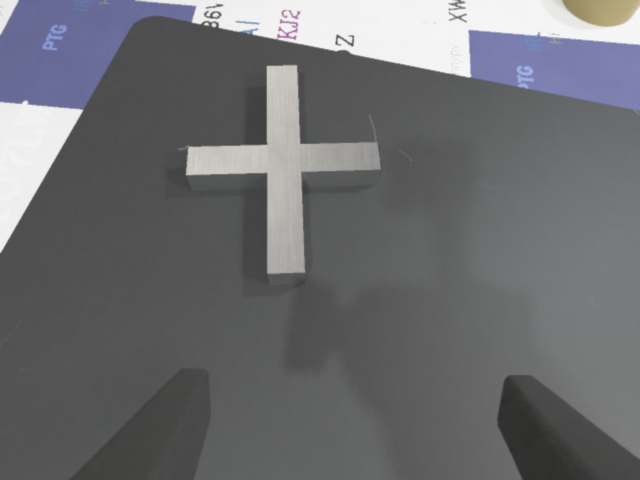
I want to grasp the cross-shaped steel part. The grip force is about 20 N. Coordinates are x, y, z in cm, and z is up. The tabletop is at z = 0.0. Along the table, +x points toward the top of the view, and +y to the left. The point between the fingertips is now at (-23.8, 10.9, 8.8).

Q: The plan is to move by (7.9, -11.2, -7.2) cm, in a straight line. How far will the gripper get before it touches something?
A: All the way

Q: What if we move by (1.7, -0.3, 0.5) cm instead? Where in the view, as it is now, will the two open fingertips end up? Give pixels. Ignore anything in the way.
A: (229, 308) and (510, 315)

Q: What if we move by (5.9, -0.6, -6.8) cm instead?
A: (271, 262) and (430, 265)

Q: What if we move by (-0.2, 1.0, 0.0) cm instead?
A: (163, 403) and (456, 409)

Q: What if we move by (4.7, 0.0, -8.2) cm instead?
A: (257, 302) and (410, 306)
